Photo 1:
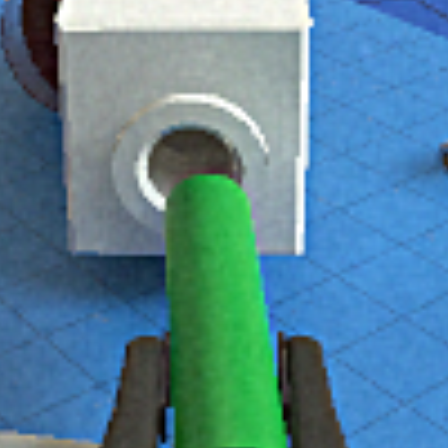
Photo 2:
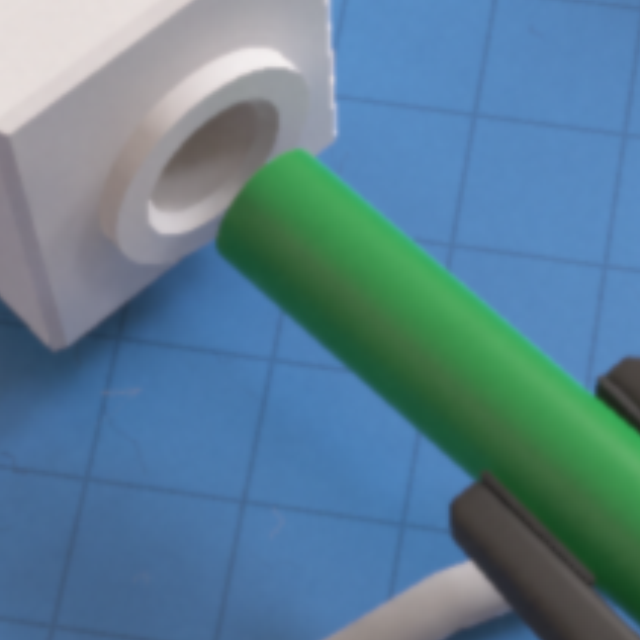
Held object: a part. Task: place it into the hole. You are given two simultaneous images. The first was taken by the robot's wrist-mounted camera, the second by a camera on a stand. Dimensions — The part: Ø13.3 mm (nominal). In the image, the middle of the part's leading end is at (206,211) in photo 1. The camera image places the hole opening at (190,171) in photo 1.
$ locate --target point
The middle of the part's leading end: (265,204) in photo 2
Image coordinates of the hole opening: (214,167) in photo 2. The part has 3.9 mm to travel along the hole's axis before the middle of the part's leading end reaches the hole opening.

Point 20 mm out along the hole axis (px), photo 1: (186,238)
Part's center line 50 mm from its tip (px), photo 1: (227,417)
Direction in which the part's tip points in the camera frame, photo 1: [-0.06, -0.48, 0.88]
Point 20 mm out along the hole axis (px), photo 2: (352,303)
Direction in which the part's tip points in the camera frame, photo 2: [-0.71, -0.65, 0.27]
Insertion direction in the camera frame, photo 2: [-0.67, -0.69, 0.29]
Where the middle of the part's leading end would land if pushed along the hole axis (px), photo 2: (238,178)
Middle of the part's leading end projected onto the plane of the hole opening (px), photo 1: (207,199)

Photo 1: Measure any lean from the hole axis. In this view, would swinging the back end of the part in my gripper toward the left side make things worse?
No

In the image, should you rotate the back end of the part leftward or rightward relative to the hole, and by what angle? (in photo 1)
Leftward, 3°

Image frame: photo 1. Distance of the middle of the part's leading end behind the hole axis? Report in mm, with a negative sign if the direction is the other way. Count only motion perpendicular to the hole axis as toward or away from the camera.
4.8
